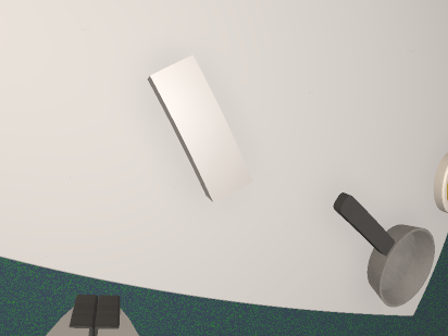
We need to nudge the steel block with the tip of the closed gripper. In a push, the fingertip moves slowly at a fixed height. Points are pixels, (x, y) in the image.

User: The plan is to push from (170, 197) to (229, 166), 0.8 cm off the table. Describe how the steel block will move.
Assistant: It slides, and turns counterclockwise by about 30° (seen from above).
